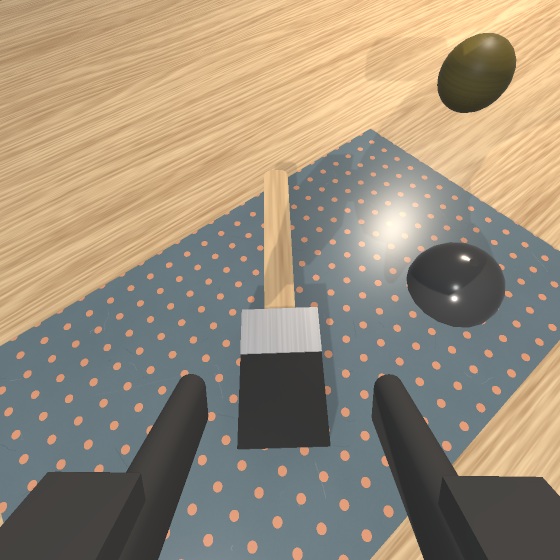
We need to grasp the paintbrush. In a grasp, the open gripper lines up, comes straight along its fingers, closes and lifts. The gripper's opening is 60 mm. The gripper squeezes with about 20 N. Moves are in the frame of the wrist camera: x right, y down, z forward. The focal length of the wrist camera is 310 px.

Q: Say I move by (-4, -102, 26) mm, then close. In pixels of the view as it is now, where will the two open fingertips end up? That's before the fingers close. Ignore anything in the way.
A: (213, 151) and (345, 149)

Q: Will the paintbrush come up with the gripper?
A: No
